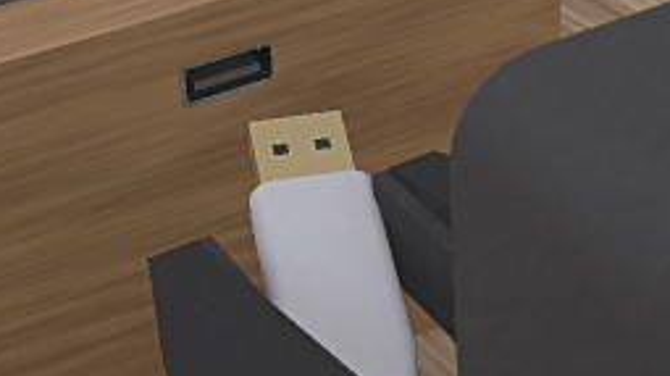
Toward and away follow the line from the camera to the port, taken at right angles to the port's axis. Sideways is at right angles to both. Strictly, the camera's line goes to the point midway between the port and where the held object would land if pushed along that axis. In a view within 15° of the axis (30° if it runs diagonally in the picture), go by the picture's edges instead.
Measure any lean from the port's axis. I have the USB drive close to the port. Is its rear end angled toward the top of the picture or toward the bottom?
Bottom
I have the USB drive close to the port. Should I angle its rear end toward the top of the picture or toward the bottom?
Top
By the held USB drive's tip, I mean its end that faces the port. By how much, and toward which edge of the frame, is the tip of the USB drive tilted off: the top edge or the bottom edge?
23° toward the top edge
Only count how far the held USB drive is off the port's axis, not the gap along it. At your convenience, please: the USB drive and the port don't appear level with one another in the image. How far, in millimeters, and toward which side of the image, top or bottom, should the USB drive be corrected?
Toward the bottom, 0.9 mm
